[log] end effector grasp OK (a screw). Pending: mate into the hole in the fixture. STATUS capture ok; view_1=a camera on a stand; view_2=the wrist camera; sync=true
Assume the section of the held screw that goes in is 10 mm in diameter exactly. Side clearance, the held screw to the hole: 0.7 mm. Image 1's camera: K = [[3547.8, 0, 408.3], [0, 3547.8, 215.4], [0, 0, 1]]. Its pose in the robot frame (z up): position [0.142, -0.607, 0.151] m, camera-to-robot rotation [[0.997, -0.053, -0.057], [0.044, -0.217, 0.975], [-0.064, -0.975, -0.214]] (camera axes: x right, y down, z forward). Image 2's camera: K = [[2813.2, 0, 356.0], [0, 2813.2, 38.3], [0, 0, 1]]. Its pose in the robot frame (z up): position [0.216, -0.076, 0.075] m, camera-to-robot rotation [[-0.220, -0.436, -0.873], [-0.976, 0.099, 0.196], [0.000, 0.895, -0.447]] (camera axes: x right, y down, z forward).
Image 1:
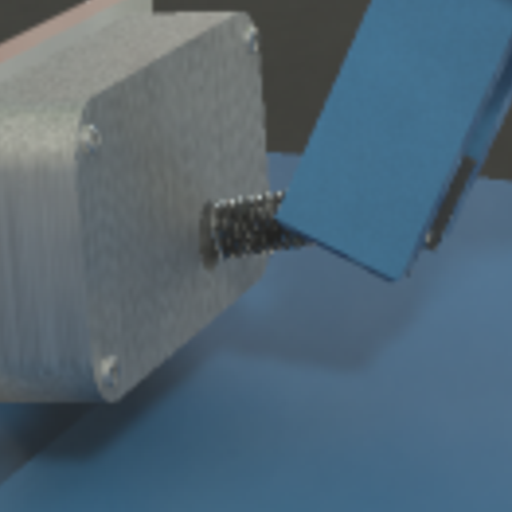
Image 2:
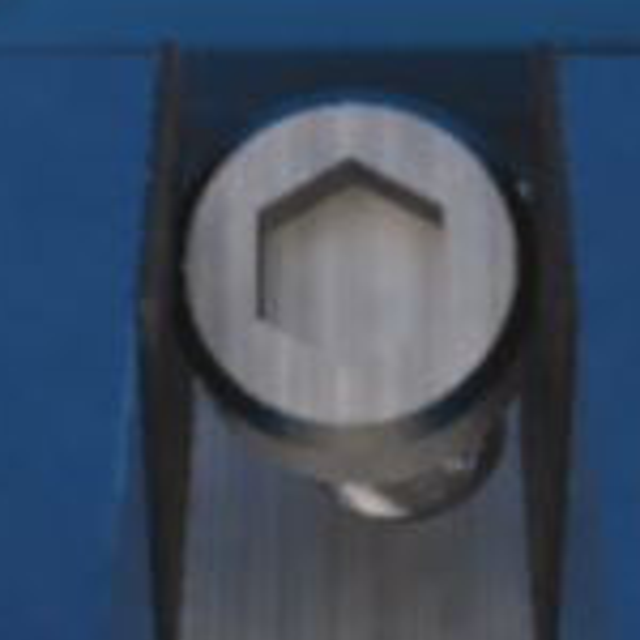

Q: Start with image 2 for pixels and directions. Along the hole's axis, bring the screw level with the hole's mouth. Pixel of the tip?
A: (392, 435)

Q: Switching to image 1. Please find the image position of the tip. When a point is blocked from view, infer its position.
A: (219, 230)

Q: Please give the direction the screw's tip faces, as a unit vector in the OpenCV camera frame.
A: [-0.96, 0.14, 0.24]

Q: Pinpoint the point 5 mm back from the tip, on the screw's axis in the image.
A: (248, 225)

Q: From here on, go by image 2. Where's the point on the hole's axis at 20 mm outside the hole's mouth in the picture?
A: (399, 278)

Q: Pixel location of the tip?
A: (391, 425)

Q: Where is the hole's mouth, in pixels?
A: (401, 418)

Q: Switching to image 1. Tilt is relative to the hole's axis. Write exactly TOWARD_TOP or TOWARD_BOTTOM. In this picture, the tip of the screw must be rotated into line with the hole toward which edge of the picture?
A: TOWARD_TOP

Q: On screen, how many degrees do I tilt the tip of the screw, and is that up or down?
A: 7.8°, up

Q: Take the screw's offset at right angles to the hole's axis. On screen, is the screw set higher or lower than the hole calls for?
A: higher

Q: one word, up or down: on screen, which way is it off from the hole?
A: up

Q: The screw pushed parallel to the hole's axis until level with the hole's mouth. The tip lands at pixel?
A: (210, 230)

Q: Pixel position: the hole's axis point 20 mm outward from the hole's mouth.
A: (327, 235)

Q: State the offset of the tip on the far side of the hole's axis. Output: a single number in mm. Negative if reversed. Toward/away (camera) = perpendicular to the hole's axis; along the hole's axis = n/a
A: 0.3

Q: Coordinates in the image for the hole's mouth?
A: (209, 236)

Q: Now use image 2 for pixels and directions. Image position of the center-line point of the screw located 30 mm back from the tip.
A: (356, 285)
